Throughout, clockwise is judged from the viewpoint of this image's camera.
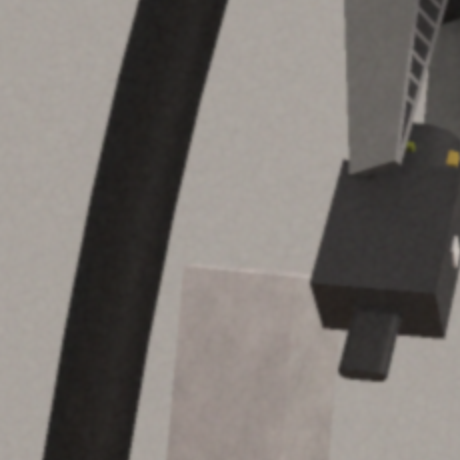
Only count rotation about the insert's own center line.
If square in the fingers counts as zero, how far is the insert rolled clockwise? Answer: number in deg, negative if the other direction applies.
27

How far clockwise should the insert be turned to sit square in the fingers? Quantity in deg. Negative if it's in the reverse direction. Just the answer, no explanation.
-27
